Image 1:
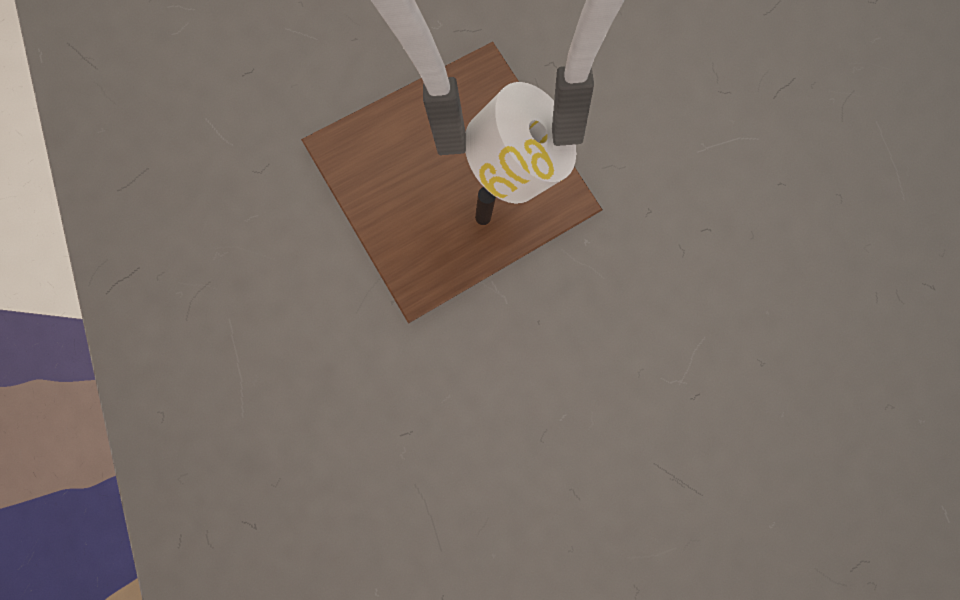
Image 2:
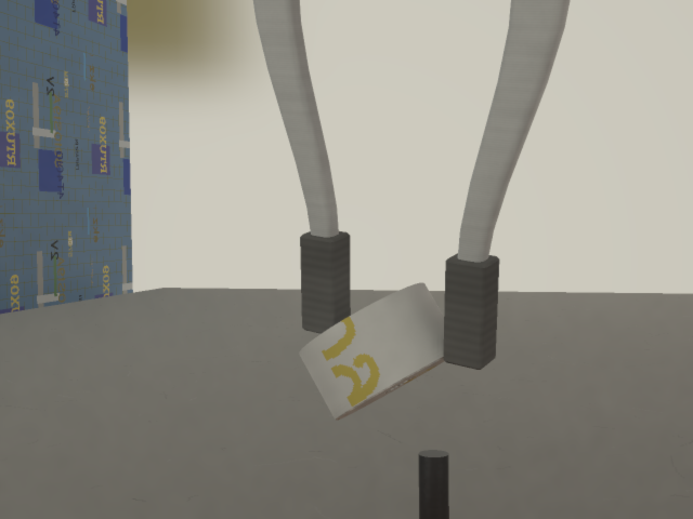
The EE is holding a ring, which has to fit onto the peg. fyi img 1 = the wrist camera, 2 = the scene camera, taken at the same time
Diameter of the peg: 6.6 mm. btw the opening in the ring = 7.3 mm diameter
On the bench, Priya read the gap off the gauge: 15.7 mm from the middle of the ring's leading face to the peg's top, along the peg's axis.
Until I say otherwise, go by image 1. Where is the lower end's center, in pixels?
[504, 158]
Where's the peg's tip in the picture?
[487, 194]
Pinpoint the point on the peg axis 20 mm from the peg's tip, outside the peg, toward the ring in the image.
[491, 170]
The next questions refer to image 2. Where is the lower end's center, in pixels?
[399, 385]
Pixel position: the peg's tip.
[433, 453]
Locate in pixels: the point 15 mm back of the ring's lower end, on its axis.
[365, 324]
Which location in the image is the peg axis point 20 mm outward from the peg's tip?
[433, 362]
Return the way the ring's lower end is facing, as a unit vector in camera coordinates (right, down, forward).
[0.49, 0.86, -0.18]
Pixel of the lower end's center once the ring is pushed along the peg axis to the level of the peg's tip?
[400, 456]
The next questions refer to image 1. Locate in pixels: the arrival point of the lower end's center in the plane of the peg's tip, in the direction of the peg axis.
[500, 178]
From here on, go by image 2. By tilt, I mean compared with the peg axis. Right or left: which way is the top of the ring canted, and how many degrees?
Left, 29.4 degrees
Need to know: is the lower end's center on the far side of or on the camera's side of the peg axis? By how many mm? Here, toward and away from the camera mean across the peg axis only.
Camera's side, 3.1 mm
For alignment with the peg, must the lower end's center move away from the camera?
Yes
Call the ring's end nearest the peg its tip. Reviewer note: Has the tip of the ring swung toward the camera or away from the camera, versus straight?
The tip has swung 11.8° toward the camera.
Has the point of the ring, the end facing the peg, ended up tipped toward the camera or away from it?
Toward the camera
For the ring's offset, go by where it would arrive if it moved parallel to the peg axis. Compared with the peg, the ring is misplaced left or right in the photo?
Left
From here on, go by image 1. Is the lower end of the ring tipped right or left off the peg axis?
Left
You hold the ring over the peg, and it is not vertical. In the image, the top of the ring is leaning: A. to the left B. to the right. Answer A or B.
B
